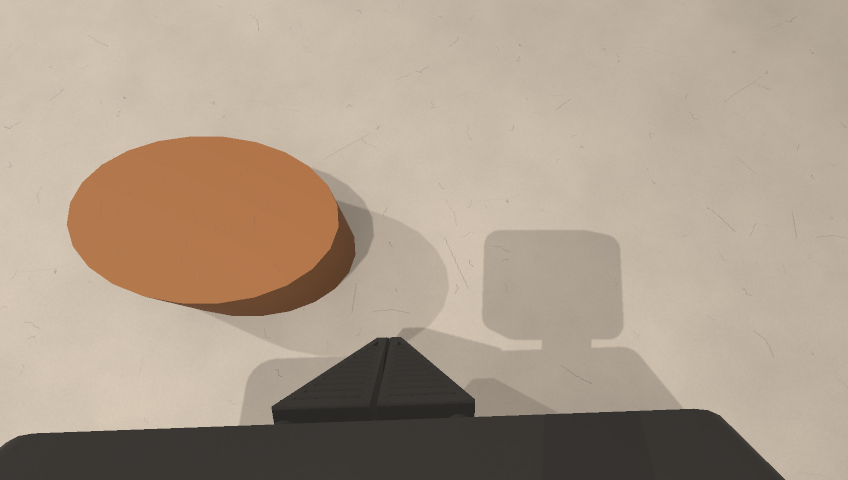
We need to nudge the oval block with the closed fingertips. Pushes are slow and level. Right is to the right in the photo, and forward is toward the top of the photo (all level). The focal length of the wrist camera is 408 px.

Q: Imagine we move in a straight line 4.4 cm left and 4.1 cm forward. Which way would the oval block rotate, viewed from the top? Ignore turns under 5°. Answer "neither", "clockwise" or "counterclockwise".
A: counterclockwise
